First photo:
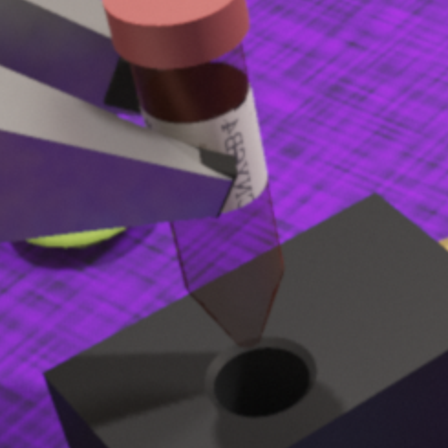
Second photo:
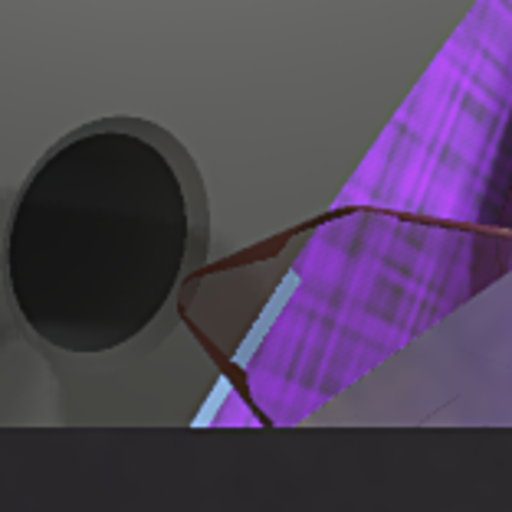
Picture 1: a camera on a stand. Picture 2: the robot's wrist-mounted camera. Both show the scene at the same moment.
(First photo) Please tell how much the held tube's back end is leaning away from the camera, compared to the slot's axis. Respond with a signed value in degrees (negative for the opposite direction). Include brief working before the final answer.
If it were straight, the held tube would be seen about 46° from end-on
It's seen about 49° from end-on
Its back end leans 49 - 46 = 3° further from the camera, so its tip points nearer to the camera
=> 3

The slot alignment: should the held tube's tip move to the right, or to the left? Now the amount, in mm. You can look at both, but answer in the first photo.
1.1 mm right

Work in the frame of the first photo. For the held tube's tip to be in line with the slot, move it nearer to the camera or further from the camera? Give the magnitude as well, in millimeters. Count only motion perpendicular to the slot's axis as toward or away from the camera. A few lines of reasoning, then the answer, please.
The first photo: tip at x=248, y=339, slot at x=260, y=376
The second photo: tip at x=199, y=298, slot at x=111, y=246
Let g be the gap along the axis, d the offset away from the first photo's camera, and s the offset to the right in the first photo
s ≈ -1.1 mm
In the first photo it looks 9.4 mm out along the axis: 0.71 g + 0.71 d = 9.4
In the second photo it looks 10.2 mm out along the axis: 0.6 g - 0.54 d + 0.59 s = 10.2
Solving: g = 15.8 mm, d = -2.5 mm
=> 2.5 mm further
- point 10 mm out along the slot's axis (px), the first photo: x=254, y=348
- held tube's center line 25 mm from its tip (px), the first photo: x=231, y=262
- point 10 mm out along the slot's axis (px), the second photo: x=165, y=262
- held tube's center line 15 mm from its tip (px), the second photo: x=297, y=323
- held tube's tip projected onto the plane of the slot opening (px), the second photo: x=111, y=270
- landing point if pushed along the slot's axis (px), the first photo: x=258, y=384
